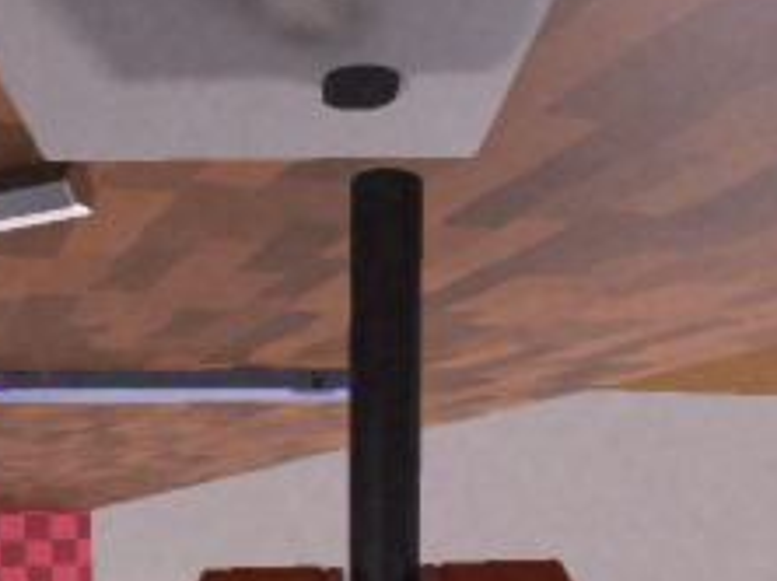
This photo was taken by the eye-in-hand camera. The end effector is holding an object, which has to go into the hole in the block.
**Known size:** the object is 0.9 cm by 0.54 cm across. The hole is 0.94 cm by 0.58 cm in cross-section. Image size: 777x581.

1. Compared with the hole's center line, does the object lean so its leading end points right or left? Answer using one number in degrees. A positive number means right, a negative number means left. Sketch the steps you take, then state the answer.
Leading end at [385, 185]
20 mm back along its center line: [384, 454]
If it were straight, that would be at [390, 453]
The difference has a component of 6.5 px left
At about 13.05 px/mm, that's 6.5 / 13.05 = 0.5 mm
Its rear end leans asin(0.5 / 20) = 1° that way, so its leading end points right
Answer: 1

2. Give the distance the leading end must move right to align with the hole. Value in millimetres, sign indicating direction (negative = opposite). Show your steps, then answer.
Leading end at [385, 185], hole at [360, 88]
Gap along the axis ≈ 7.5 mm
Pushed straight in, it lands at [383, 81]
Its miss has a component of 23.5 px right
Scale that way ≈ 13.31 px/mm
Offset = 23.5 / 13.31 = 1.8 mm
Answer: -1.8

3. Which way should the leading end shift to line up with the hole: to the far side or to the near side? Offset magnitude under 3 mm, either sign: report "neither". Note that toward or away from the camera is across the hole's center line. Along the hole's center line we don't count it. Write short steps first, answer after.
Leading end at [385, 185], hole at [360, 88]
Gap along the axis ≈ 7.5 mm
Pushed straight in, it lands at [383, 81]
Its miss has a component of 5.8 px to the near side
Scale that way ≈ 4.99 px/mm
Offset = 5.8 / 4.99 = 1.2 mm
Answer: neither
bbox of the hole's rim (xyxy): [321, 64, 400, 110]
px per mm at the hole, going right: 13.2
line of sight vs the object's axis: 74°
